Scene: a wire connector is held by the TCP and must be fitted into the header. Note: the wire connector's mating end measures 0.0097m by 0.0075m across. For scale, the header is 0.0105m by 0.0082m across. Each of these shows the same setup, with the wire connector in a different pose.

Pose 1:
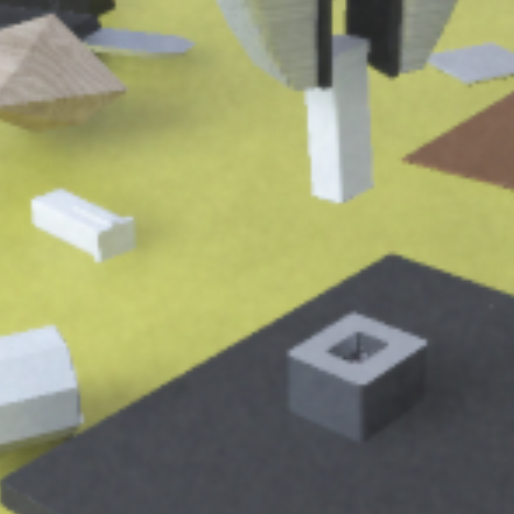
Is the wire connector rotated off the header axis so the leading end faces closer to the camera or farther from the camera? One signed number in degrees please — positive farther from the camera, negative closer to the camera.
0
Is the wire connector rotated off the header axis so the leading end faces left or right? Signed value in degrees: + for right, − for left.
3
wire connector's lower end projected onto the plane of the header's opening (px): (343, 331)

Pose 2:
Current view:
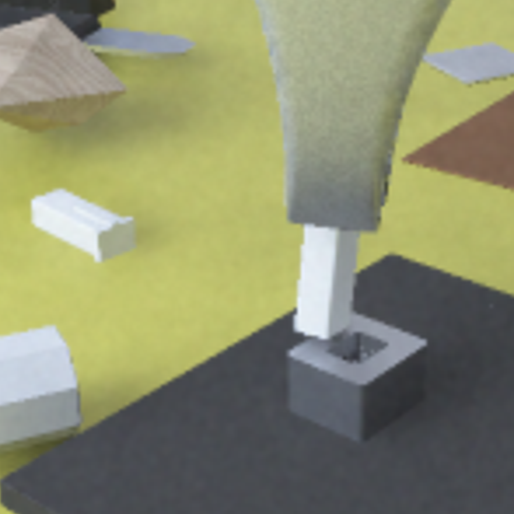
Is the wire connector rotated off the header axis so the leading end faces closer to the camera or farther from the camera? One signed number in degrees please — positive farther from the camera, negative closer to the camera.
-8
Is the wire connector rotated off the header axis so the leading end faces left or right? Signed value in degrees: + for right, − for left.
-6
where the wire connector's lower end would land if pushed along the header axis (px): (322, 332)

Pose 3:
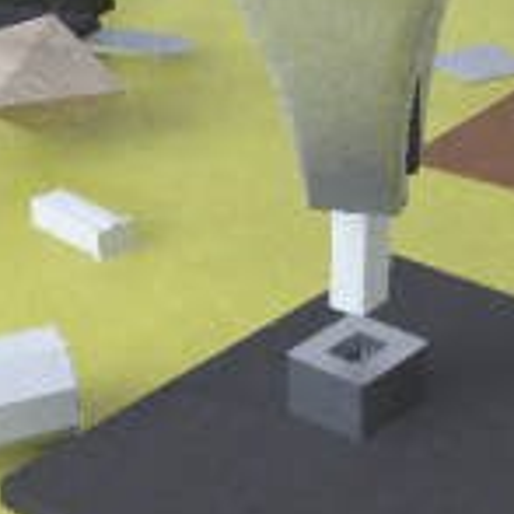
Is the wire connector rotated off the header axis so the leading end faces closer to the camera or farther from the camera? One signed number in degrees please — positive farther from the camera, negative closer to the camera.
-2
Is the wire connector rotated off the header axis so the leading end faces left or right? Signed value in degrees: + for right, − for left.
-1
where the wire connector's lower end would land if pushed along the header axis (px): (359, 342)

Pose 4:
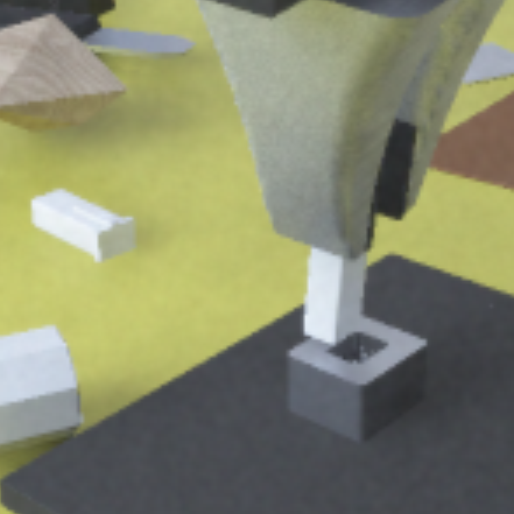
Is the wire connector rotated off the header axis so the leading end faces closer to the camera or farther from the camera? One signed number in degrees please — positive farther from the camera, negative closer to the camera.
3
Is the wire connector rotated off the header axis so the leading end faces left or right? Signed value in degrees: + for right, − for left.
-5
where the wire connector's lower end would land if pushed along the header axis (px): (331, 335)

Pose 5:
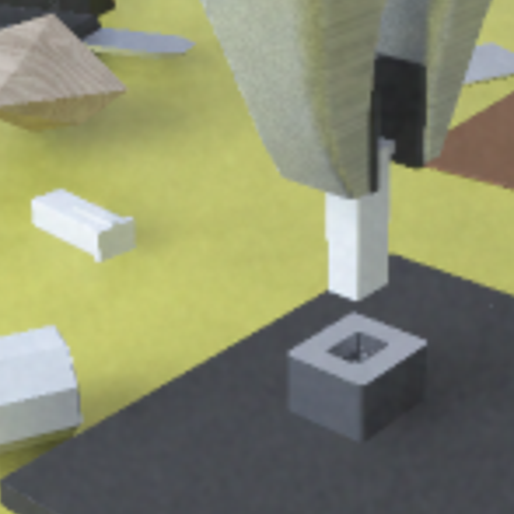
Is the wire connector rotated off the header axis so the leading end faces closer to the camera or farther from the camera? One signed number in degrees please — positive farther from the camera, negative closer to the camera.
0
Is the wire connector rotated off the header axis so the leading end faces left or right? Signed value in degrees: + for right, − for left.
0
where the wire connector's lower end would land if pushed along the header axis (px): (357, 347)

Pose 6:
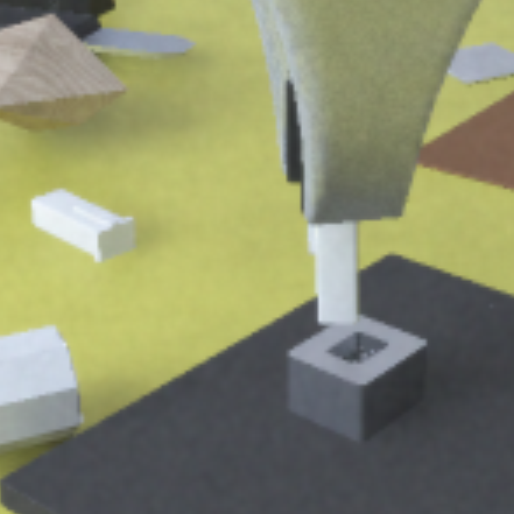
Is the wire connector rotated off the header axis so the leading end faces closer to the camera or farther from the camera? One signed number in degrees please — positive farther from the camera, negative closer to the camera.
1
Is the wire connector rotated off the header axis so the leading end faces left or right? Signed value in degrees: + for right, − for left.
1
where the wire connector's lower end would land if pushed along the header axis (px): (338, 352)

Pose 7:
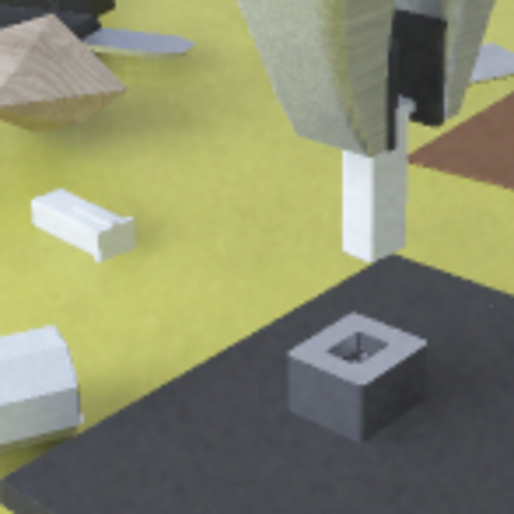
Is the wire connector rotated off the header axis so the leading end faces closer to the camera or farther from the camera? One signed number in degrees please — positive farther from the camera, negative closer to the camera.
0
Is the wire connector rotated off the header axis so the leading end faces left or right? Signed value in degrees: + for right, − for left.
0
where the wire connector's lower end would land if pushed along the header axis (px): (373, 351)
